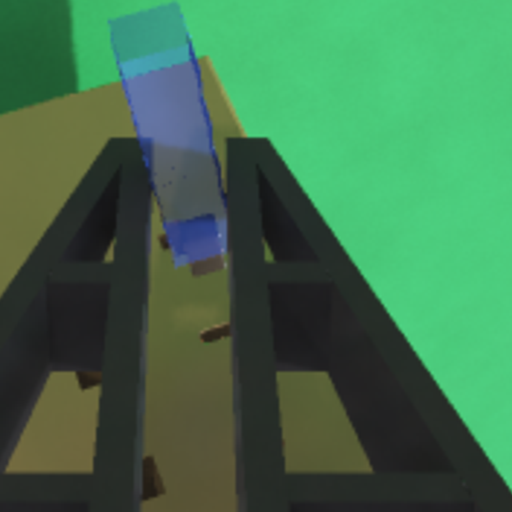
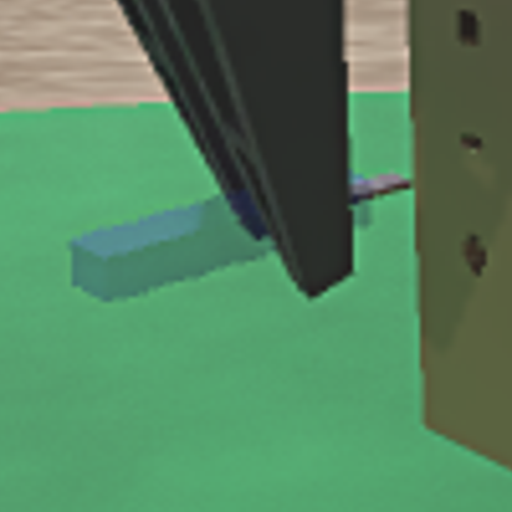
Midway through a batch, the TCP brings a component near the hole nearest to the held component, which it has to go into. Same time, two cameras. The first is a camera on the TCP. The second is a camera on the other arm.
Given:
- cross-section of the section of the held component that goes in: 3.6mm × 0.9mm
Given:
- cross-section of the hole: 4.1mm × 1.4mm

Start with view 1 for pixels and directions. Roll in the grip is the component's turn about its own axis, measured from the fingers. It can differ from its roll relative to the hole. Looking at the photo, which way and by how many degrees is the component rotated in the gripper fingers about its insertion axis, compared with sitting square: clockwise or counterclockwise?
counterclockwise, 14°
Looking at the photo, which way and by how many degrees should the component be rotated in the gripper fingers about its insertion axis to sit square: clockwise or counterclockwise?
clockwise, 14°
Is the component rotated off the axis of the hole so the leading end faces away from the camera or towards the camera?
Away
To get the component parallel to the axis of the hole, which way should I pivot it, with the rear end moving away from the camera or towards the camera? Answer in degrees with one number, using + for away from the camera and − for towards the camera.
3
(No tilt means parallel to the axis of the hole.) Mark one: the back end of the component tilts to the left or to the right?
left
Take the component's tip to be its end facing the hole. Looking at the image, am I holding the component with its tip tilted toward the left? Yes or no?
No
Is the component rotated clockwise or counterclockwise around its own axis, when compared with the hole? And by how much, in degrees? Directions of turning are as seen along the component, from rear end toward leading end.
6° clockwise
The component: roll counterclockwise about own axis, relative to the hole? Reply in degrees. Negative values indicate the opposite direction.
-6
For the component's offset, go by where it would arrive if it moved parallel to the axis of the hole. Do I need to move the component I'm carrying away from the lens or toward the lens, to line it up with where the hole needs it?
I need to move it toward the lens.
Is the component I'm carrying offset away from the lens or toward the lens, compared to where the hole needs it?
It's offset away from the lens.
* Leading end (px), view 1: (208,269)
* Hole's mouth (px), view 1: (218,332)
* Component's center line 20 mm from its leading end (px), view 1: (182,164)
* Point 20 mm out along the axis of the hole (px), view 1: (222,231)
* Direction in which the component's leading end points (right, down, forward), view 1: [0.13, 0.60, 0.79]
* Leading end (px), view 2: (400,180)
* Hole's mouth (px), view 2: (471,142)
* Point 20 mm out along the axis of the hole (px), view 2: (311,175)
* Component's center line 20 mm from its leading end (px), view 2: (250,223)
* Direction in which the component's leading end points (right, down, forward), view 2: [0.66, -0.31, 0.68]
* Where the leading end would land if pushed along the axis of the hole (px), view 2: (473,164)
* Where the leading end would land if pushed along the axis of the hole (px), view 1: (207,314)
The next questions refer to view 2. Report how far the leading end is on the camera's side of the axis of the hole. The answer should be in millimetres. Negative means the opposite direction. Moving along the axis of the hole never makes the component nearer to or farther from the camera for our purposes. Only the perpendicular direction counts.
0
